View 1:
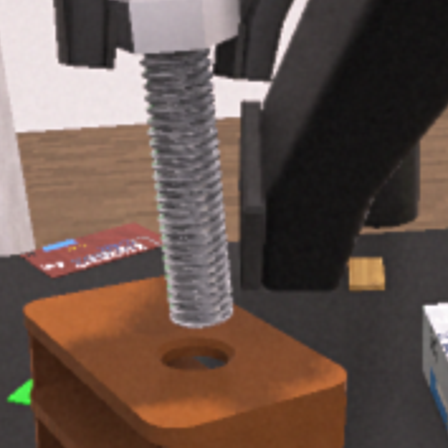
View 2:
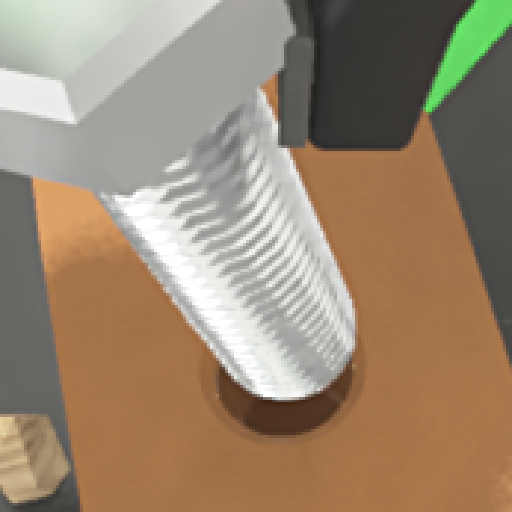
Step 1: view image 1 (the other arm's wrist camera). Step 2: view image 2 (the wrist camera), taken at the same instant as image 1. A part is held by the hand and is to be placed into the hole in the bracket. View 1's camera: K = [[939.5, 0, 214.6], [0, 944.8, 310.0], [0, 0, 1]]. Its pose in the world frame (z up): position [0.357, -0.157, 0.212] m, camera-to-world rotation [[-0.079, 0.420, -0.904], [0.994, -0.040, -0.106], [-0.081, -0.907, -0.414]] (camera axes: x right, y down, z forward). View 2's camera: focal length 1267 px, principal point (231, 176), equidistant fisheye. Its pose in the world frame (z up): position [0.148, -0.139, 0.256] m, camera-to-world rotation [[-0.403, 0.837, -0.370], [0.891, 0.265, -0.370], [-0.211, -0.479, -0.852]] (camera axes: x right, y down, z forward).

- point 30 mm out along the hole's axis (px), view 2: (264, 280)

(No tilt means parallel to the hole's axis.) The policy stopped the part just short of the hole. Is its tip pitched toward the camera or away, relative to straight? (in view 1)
Its tip is pitched away from the camera.
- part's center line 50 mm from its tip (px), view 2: (200, 181)

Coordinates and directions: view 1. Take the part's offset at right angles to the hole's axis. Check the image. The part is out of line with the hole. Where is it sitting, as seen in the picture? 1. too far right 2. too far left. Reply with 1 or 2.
1

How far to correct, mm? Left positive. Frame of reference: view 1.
2.0 mm
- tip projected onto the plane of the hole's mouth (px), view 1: (201, 353)
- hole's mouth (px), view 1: (195, 353)
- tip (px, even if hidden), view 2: (289, 334)
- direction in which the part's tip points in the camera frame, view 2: [0.23, 0.44, 0.87]
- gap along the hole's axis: 12.9 mm
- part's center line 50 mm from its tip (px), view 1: (185, 157)
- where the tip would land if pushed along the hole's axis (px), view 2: (295, 368)
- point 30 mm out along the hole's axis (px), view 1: (195, 261)
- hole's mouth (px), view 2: (282, 366)
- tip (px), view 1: (201, 314)

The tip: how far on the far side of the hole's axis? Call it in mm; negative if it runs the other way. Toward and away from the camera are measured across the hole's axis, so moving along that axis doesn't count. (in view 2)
-0.7
